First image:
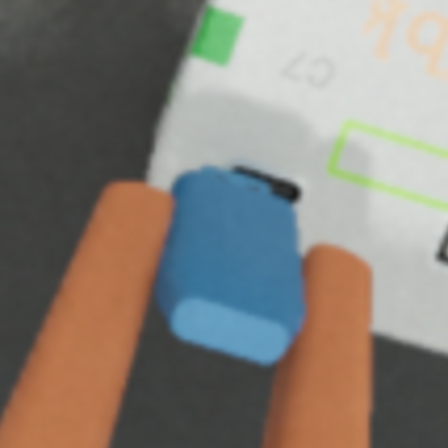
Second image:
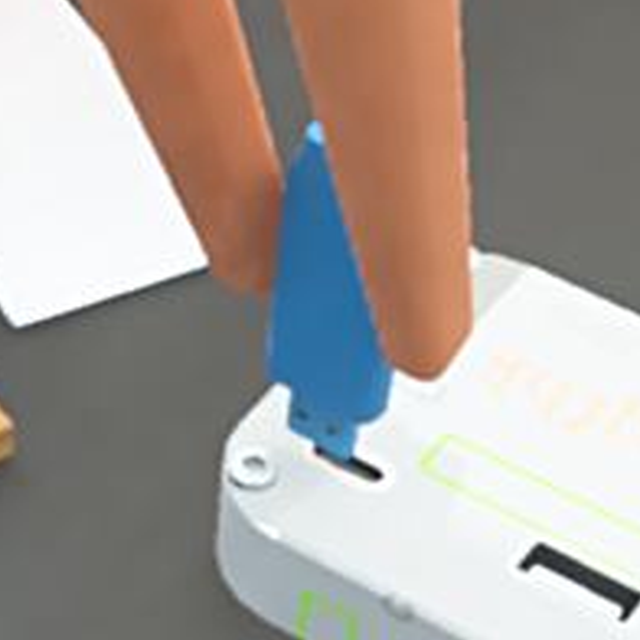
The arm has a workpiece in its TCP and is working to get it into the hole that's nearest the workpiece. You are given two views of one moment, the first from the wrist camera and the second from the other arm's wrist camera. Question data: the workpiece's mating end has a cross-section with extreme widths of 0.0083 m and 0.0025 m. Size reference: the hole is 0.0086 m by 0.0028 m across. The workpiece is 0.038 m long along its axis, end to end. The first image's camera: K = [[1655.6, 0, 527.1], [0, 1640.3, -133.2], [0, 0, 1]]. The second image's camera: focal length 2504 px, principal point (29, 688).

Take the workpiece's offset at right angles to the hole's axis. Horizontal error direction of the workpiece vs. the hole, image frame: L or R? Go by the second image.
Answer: L
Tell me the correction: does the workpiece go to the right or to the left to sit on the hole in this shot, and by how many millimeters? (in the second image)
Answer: To the right, 3.2 millimeters
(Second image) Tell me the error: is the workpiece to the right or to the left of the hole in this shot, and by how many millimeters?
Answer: To the left, 3.2 millimeters
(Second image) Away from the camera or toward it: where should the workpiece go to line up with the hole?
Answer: Toward it
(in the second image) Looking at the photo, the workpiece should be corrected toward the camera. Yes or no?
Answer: Yes
